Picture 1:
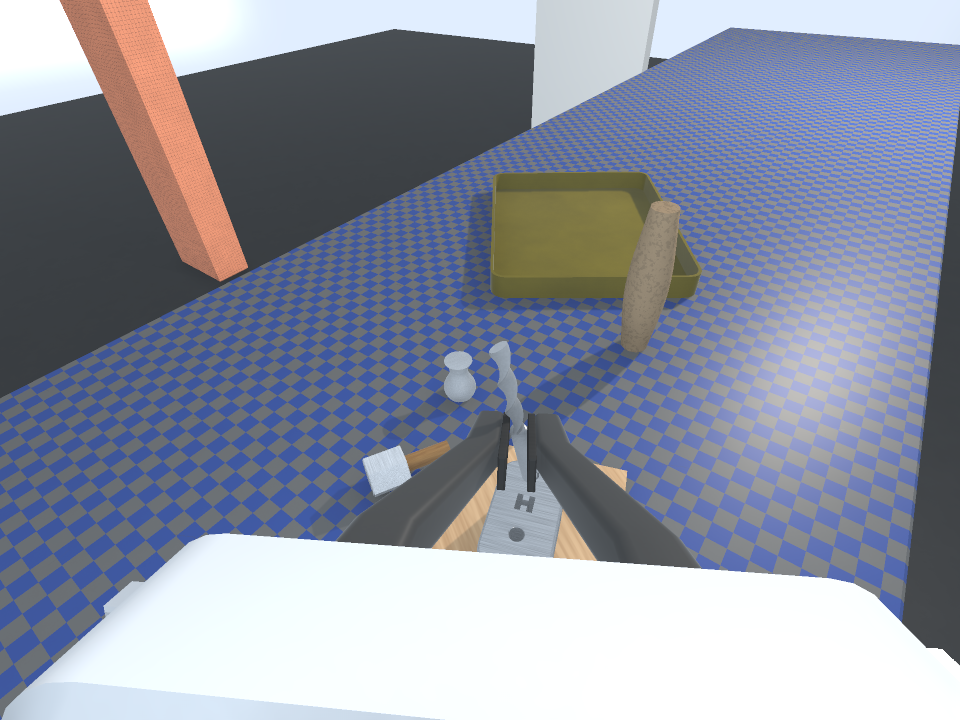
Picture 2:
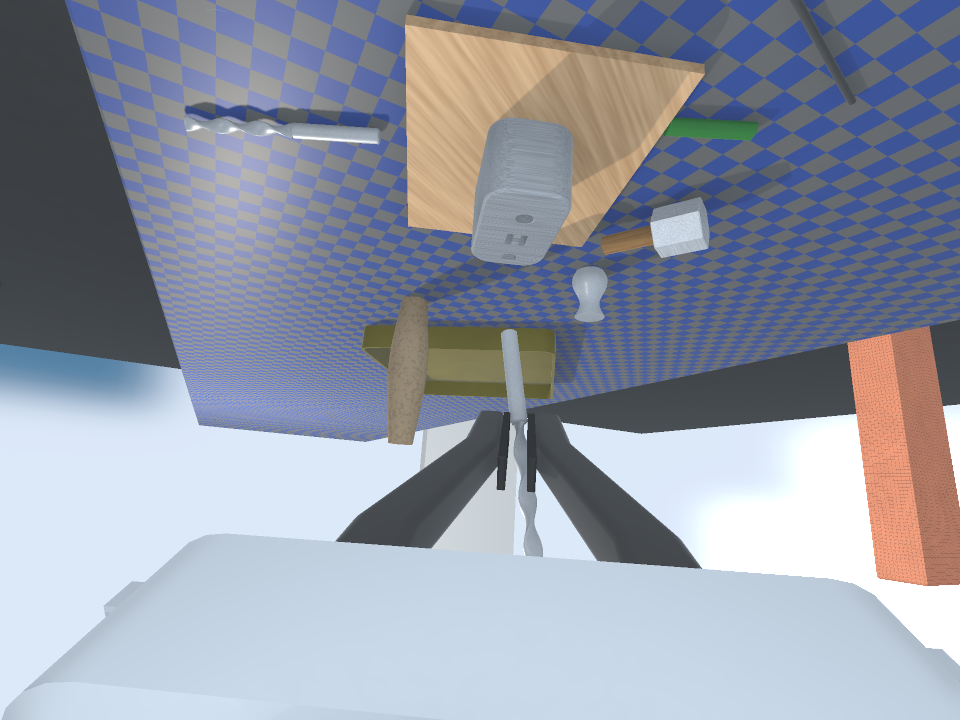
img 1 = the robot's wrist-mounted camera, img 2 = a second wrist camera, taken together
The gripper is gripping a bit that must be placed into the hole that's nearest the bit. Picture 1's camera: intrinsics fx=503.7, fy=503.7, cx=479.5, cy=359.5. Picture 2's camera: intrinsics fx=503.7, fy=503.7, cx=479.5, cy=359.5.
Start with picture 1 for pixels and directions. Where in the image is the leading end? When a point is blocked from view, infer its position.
[529, 476]

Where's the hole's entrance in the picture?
[516, 534]

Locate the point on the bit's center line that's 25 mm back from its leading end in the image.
[521, 443]

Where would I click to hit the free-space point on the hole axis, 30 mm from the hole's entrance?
[518, 495]

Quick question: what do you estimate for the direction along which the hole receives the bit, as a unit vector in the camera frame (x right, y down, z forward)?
[0.02, 0.75, 0.66]

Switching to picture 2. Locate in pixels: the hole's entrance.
[524, 219]

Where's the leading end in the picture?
[508, 332]

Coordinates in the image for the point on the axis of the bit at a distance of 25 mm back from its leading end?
[516, 397]

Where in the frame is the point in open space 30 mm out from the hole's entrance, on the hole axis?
[521, 292]

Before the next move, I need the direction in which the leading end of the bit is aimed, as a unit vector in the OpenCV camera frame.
[-0.08, -0.91, 0.41]

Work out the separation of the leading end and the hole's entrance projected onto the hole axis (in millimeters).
46.0

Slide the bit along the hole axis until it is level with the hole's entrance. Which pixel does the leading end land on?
[514, 217]

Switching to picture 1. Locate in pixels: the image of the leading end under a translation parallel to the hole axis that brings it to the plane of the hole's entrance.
[525, 537]

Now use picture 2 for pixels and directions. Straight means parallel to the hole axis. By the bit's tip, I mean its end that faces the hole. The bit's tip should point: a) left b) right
b

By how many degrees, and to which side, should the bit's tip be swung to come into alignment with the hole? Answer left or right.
8 degrees, right

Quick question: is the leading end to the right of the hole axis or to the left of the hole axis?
left

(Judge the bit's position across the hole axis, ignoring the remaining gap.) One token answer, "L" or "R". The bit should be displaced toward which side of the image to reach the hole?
R

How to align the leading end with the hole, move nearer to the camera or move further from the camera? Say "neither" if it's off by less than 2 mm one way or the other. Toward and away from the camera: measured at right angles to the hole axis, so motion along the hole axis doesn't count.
neither

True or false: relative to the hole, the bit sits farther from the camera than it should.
False

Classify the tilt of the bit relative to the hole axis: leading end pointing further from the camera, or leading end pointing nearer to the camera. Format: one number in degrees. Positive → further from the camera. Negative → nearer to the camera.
10

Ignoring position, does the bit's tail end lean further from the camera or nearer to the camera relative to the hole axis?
nearer

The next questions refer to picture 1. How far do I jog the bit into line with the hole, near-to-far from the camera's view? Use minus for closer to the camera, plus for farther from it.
+1.4 mm
